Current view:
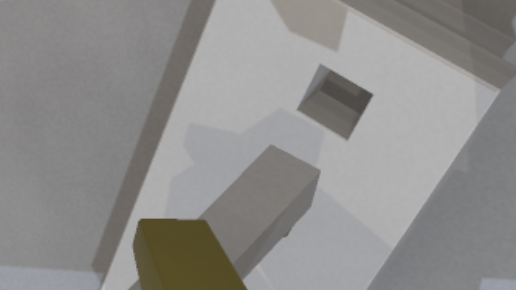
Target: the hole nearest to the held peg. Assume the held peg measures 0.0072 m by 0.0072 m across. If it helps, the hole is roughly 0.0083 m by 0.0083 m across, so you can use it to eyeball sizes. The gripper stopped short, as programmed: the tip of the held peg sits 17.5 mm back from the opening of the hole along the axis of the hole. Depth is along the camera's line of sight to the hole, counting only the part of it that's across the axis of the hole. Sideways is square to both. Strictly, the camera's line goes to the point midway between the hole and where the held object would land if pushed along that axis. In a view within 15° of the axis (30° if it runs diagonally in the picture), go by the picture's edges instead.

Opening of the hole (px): [333, 102]
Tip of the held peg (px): [292, 174]
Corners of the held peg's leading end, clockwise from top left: [271, 143], [322, 169], [311, 206], [263, 180]
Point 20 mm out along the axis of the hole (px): [257, 166]
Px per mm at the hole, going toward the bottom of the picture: 7.3
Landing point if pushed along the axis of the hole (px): [356, 117]
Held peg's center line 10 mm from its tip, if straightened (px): [251, 210]
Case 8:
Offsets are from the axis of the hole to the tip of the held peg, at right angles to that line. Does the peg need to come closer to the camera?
No.
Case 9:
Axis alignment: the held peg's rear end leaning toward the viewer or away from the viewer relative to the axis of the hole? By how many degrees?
12 degrees away
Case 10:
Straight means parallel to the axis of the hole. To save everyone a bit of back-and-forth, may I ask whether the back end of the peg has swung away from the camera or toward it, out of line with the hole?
Away
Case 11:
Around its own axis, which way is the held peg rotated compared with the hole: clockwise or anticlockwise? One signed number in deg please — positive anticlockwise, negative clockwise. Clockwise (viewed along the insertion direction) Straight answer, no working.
6
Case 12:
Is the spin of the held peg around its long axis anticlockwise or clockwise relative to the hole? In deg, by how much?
6 degrees anticlockwise
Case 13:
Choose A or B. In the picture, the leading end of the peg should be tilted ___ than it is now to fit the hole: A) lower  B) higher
A
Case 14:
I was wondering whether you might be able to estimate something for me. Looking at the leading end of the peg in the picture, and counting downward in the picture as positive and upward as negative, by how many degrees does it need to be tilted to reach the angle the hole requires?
+4°
